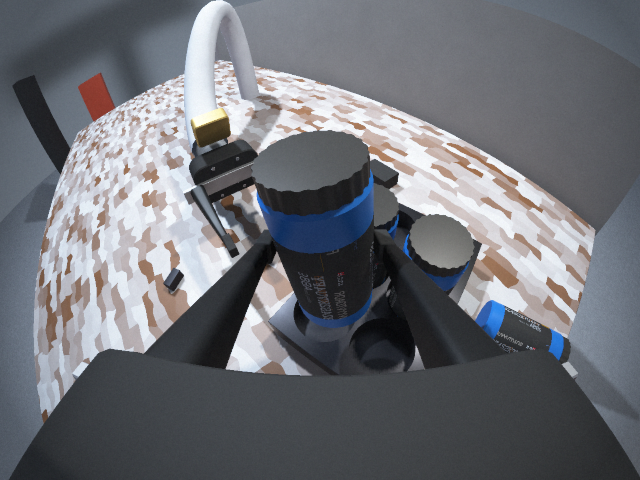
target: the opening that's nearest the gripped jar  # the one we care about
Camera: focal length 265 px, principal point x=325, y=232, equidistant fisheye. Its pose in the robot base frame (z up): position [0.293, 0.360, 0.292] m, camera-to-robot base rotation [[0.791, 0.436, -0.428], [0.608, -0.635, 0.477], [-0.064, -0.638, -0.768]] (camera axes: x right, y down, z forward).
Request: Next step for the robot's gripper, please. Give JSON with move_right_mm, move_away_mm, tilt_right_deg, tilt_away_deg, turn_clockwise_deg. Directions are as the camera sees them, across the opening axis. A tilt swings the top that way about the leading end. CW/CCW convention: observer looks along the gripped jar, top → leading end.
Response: {"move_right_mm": -10.7, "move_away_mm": 14.6, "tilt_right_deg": 3, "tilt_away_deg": -5, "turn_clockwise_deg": 0}

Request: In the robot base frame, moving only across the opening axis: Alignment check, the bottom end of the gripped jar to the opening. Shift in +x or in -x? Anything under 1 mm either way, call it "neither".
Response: -x

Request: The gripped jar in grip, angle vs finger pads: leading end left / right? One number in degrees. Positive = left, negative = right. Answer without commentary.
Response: -7

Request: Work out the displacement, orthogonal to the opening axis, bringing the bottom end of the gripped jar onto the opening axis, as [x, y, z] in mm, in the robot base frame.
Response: [-17.9, 3.2, 0.0]

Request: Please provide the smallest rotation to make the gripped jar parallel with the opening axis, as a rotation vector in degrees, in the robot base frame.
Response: [1, 5, 0]

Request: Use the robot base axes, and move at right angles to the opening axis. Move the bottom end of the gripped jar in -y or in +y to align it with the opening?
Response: +y
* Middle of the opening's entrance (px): x=324, y=311
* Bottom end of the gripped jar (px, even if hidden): x=335, y=295
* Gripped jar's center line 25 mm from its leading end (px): x=332, y=277
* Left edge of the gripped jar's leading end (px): x=302, y=300
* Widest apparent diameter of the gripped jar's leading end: 67 px
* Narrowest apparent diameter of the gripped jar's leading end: 57 px

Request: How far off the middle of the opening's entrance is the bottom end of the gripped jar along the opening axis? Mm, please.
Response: Hard to tell from this far: roughly 47 to 75 mm. A closer look would help.
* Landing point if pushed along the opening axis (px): x=337, y=323
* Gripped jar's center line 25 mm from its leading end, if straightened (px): x=334, y=279
